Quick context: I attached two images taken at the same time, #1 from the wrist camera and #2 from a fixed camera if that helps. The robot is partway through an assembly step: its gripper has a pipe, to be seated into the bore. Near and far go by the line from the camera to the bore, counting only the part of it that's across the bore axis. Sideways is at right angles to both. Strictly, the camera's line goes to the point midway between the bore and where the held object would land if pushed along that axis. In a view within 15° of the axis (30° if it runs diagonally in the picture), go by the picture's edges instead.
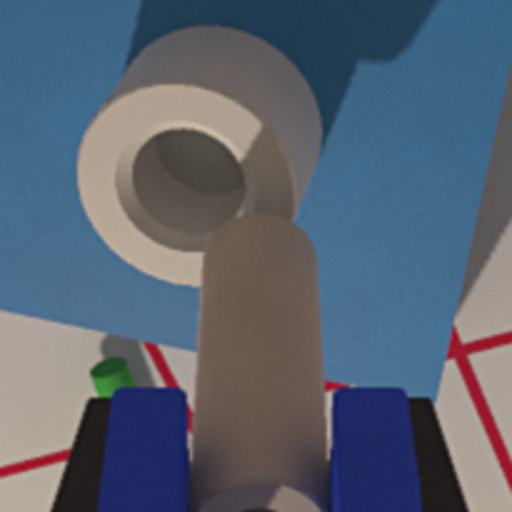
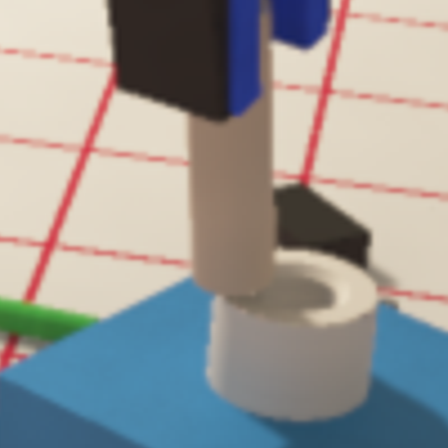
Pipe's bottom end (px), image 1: x=259, y=264
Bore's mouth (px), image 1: x=185, y=188
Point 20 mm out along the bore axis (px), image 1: x=146, y=260
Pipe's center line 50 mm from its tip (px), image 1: x=259, y=496
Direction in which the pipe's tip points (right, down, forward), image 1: [0.00, -0.57, 0.82]
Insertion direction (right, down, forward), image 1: [0.20, -0.55, 0.81]
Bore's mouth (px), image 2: x=297, y=286
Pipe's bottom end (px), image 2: x=233, y=271
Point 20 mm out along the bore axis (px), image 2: x=308, y=187
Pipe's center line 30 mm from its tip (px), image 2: x=229, y=134
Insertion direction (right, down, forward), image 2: [-0.06, 0.91, 0.41]
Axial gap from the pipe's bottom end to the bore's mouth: 4.8 mm
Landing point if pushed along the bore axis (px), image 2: x=230, y=294
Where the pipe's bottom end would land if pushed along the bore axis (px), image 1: x=266, y=247
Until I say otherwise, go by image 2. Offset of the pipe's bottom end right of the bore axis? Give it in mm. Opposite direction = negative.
-11.8
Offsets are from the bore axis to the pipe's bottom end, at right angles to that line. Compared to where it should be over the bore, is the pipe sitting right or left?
left
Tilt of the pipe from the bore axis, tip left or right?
Right
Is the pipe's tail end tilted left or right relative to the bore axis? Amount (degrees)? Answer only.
Left, 5.5°
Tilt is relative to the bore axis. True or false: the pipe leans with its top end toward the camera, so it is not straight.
True
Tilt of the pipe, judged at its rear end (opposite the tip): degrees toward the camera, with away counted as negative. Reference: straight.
10.2°
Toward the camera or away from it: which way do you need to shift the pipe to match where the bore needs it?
Away
